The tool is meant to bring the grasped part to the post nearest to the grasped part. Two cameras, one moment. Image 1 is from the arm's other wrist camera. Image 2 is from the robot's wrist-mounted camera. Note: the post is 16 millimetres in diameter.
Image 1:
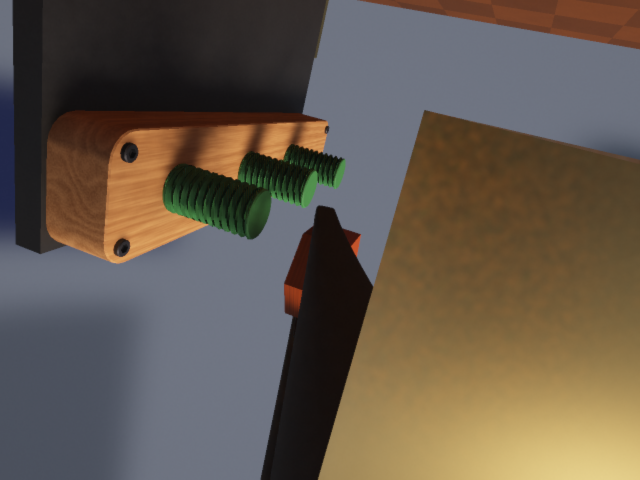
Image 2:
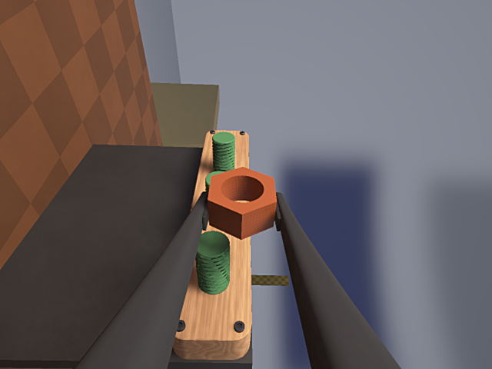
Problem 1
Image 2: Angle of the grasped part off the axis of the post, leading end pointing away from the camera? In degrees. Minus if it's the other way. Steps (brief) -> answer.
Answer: If it were straight, the grasped part would be seen about 47° from end-on
It's seen about 47° from end-on
Its back end leans 47 - 47 = 0°
=> 0

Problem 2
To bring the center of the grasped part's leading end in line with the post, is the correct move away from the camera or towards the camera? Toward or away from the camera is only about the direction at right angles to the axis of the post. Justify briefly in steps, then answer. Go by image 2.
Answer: Image 2: leading end at (241, 213), post at (212, 242)
Image 1: leading end at (301, 265), post at (260, 214)
Let g be the gap along the axis, d the offset away from image 2's camera, and s the offset to the right in image 2
s ≈ 12.5 mm
In image 2 it looks 11.1 mm out along the axis: 0.67 g + 0.75 d - 0.05 s = 11.1
In image 1 it looks 16.4 mm out along the axis: 0.94 g + 0.32 d + 0.13 s = 16.4
Solving: g = 14.9 mm, d = 2.3 mm
=> Towards
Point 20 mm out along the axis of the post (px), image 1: (324, 235)
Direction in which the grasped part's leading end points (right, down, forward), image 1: [-0.93, -0.31, 0.21]
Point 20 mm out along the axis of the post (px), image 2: (210, 208)
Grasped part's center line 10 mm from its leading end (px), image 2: (242, 195)
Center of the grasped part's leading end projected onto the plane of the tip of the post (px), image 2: (240, 238)
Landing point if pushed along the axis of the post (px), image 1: (257, 250)

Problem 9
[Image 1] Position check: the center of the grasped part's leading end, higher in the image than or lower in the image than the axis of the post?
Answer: Lower

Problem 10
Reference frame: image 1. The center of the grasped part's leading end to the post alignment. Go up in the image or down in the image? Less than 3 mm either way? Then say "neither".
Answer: Up

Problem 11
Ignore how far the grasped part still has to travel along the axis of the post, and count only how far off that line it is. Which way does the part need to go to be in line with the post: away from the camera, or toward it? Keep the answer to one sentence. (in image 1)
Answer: It needs to go toward the camera.
